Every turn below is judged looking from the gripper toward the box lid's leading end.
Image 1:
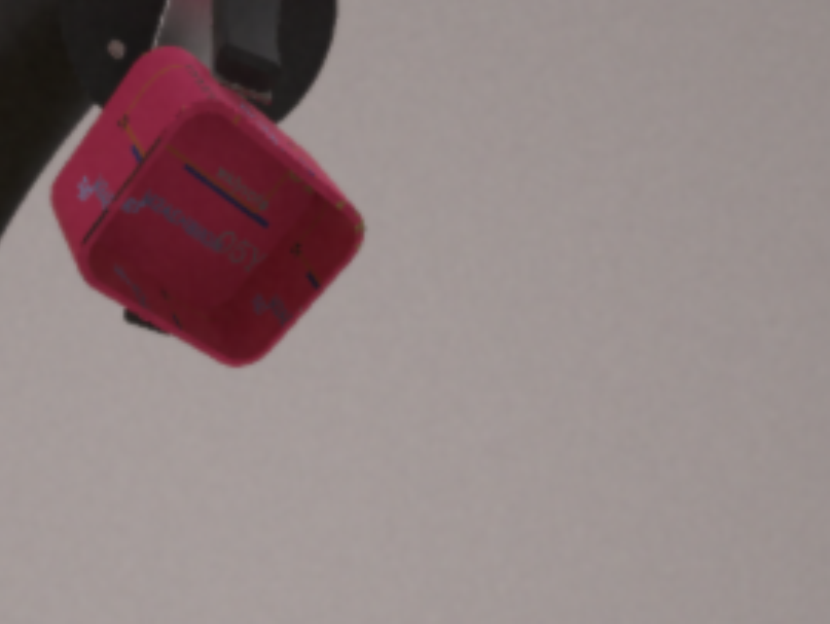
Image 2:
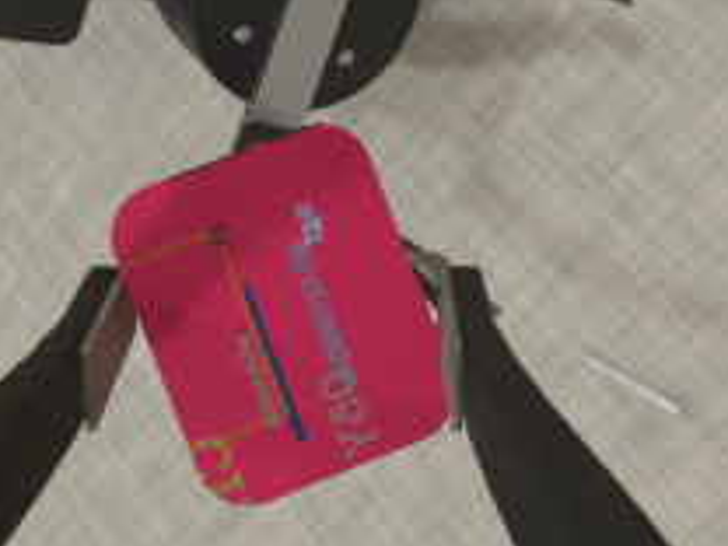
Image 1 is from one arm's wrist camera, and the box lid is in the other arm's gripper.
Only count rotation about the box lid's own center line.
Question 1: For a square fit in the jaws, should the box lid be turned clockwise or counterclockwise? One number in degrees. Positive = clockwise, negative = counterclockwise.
21
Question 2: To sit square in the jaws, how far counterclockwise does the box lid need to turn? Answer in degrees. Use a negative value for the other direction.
-21
